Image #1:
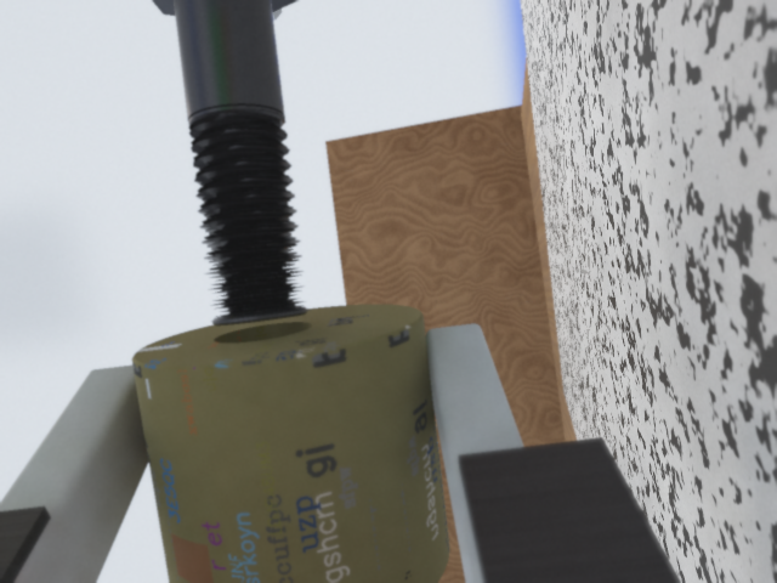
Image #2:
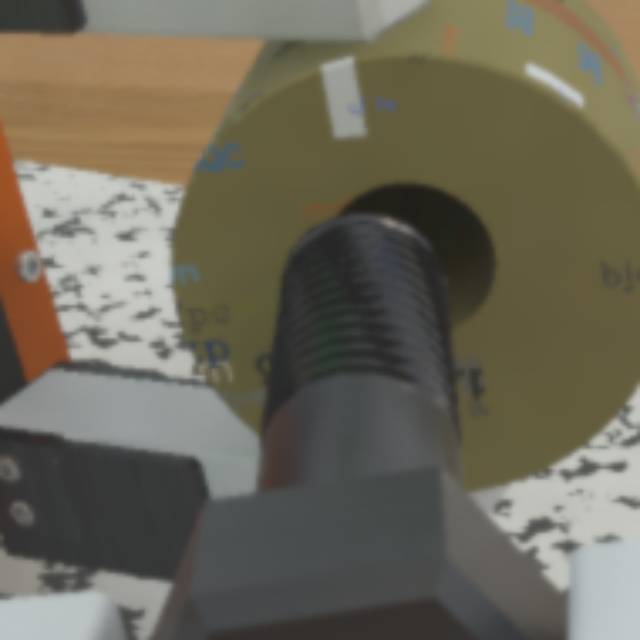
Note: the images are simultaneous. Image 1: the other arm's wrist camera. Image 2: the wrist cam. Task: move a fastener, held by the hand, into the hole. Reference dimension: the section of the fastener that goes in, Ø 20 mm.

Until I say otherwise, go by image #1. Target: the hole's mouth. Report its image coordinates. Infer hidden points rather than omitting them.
[264, 331]

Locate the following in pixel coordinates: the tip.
[261, 319]

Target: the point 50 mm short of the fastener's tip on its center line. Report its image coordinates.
[232, 78]

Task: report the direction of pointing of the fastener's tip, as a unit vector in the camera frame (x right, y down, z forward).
[0.12, 0.99, 0.00]

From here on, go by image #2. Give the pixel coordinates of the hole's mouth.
[410, 262]

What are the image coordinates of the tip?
[364, 285]

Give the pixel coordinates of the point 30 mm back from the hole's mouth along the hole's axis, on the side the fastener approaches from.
[386, 381]

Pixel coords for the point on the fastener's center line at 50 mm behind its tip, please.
[360, 512]

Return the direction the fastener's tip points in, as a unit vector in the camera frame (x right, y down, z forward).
[-0.16, -0.47, 0.87]

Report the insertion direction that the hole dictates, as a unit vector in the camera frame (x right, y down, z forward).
[-0.06, -0.48, 0.87]

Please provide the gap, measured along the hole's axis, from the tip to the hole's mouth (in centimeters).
0.34 cm

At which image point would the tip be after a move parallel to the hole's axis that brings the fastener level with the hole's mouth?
[367, 273]

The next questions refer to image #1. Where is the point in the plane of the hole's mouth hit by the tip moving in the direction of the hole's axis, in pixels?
[263, 336]

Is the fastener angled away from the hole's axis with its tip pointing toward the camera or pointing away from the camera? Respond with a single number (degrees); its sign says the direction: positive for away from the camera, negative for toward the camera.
-5.7

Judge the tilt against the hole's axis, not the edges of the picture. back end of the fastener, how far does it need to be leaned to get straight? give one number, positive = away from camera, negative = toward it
-5.7°

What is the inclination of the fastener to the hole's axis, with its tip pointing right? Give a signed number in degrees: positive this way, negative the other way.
-1.3

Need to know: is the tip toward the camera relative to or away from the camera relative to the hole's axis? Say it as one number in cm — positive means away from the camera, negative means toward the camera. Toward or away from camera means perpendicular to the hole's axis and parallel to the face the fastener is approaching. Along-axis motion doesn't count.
-0.55

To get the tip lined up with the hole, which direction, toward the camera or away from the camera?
away
